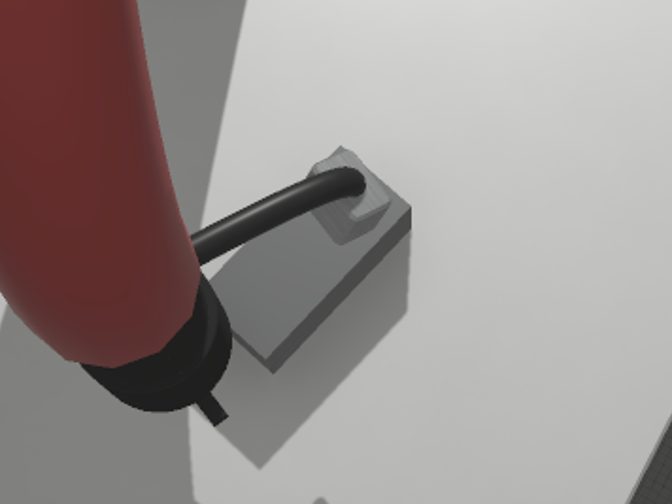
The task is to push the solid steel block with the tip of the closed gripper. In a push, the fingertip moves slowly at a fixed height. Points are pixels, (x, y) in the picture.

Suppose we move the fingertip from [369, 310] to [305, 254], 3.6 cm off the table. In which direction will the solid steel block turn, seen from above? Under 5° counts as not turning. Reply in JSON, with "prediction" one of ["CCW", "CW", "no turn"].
{"prediction": "no turn"}
